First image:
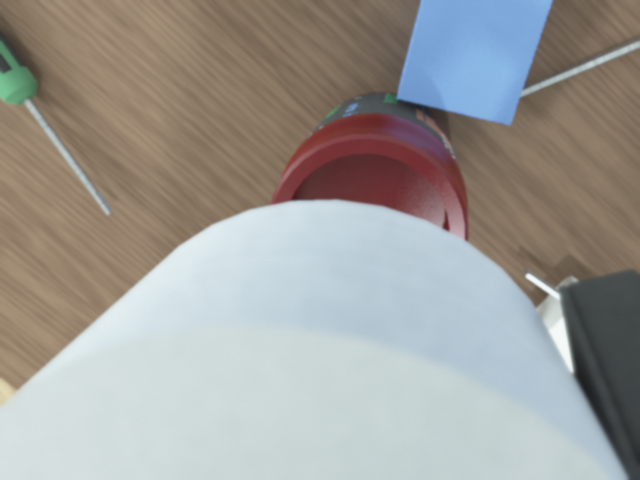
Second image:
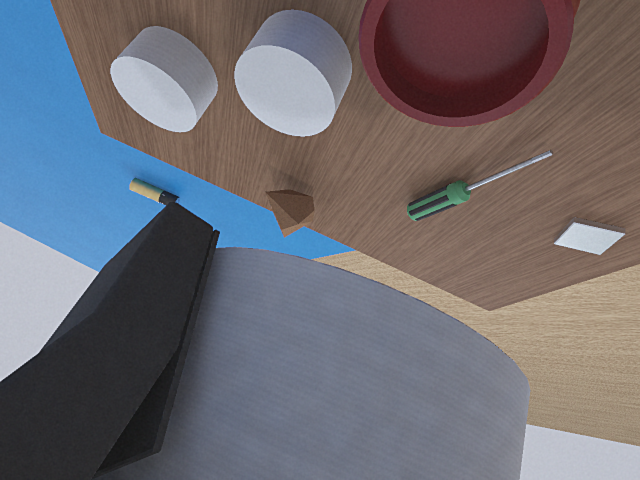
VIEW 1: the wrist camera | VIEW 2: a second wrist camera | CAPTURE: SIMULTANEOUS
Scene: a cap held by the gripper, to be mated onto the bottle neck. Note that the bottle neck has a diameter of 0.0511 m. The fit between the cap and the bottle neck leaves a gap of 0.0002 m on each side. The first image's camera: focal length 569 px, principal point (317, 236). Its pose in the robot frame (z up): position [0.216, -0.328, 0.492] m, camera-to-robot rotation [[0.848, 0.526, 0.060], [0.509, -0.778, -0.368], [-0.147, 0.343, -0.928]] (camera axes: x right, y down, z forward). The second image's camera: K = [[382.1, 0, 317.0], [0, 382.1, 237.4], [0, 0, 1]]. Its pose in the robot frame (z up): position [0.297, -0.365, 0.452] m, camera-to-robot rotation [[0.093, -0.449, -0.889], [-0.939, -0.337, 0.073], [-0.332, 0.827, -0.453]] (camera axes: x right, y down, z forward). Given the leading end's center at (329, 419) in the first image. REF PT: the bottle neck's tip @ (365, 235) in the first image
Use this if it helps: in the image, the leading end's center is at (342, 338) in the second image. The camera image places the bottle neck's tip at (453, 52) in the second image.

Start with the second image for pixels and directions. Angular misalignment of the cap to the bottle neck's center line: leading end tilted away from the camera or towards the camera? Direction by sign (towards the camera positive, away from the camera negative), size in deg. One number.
0.2
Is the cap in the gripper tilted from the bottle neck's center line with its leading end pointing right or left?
Right
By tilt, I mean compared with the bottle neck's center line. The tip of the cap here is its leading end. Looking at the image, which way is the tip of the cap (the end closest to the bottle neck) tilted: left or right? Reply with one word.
right
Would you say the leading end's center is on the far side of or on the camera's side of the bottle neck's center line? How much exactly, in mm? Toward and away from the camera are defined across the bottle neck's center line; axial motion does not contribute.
1 mm to the far side
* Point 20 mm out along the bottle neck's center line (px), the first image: (358, 266)
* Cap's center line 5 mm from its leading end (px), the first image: (324, 446)
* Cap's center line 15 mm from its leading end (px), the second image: (309, 431)
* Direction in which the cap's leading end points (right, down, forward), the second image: [0.37, -0.82, 0.44]
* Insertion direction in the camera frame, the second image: [0.33, -0.83, 0.45]
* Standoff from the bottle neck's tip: 79 mm
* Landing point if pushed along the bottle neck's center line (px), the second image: (434, 52)
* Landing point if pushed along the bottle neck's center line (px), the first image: (369, 217)
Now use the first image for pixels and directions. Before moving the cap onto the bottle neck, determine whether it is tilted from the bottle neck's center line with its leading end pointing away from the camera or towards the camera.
Away
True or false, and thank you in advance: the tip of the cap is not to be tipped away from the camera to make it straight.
True
